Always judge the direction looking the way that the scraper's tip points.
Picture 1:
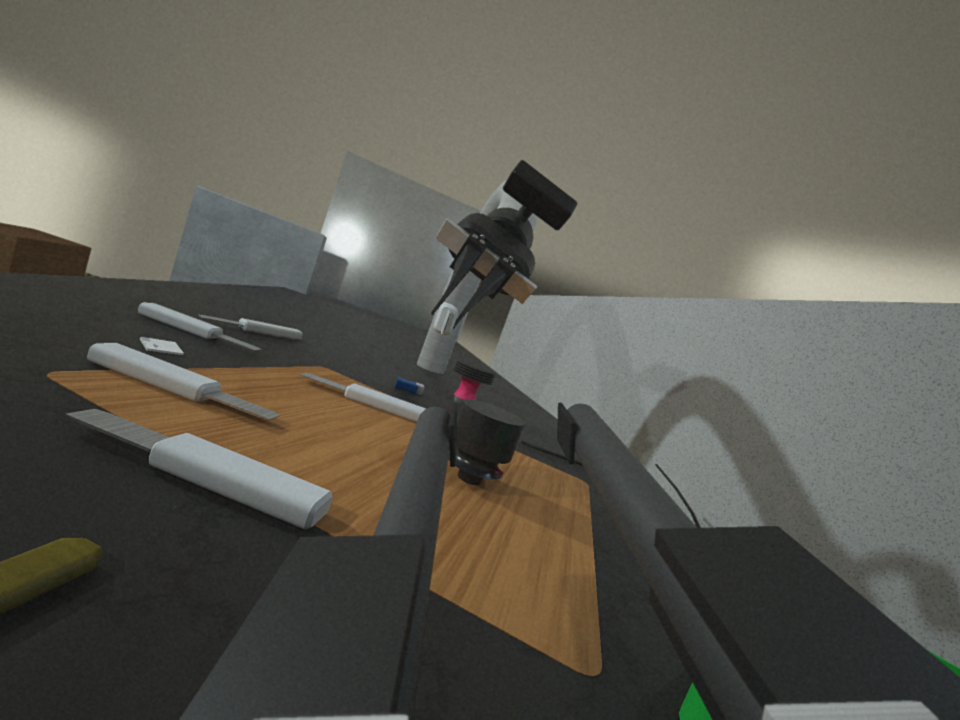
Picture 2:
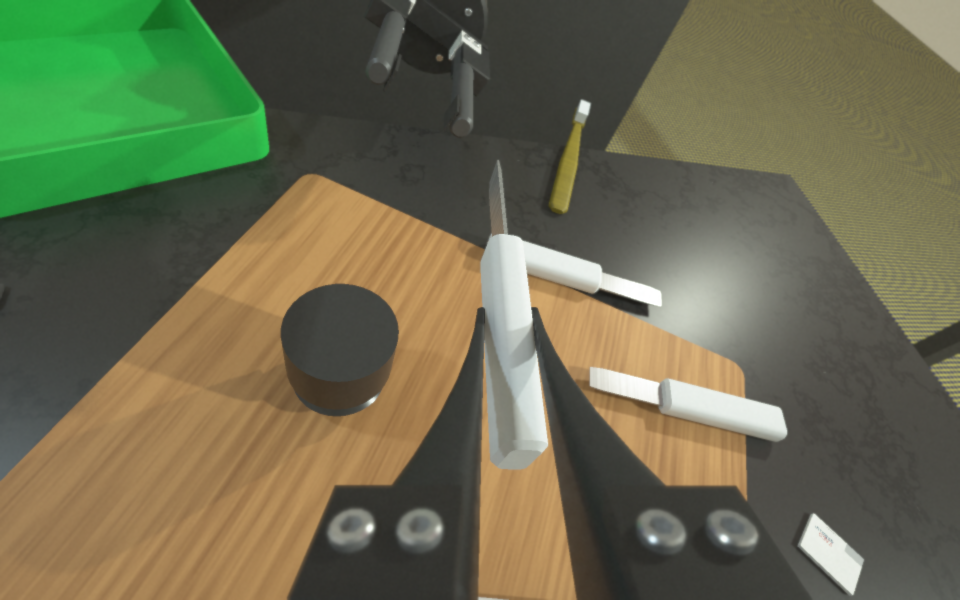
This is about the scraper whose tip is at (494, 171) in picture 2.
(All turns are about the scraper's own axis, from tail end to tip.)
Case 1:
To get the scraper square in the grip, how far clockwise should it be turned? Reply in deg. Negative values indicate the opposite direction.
-16.0
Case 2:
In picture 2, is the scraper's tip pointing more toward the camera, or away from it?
Away
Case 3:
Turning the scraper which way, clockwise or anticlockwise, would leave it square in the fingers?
Anticlockwise
